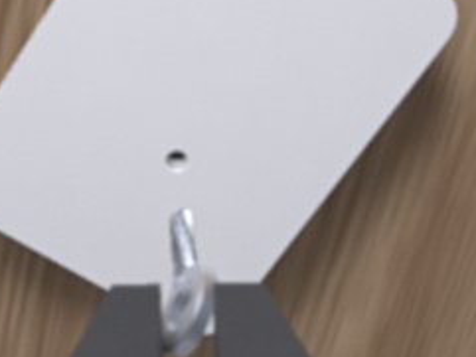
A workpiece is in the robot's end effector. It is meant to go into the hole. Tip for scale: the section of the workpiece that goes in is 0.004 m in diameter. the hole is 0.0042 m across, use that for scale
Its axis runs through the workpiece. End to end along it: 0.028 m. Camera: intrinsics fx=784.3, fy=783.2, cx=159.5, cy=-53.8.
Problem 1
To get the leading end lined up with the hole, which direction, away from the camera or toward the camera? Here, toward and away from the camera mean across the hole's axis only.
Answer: away

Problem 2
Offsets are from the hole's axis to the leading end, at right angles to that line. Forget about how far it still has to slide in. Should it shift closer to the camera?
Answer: No

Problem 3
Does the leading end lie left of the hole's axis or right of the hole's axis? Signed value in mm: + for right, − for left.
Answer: +1

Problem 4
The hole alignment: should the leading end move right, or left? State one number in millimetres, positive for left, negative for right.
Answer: +1

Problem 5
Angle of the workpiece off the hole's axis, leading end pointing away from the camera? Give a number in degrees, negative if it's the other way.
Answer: 0
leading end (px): [181, 219]
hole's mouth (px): [177, 161]
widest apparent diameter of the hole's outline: 21 px
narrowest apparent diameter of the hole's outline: 19 px
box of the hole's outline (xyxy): [166, 151, 187, 170]
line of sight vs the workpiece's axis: 33°
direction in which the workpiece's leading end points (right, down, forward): [-0.01, -0.24, 0.97]
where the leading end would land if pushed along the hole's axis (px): [180, 141]
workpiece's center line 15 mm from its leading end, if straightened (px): [182, 277]
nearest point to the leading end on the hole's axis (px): [177, 241]
